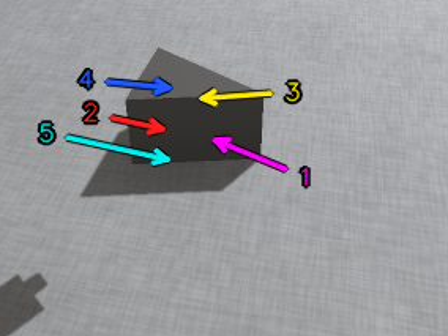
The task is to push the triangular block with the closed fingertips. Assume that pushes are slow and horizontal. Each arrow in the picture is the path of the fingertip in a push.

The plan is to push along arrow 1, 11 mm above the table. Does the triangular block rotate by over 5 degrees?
Yes
